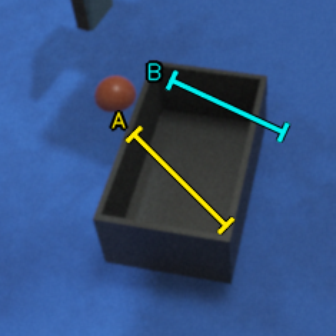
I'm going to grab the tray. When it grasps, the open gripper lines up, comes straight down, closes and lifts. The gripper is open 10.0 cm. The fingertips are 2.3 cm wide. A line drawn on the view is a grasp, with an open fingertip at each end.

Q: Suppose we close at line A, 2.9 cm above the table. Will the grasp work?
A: No
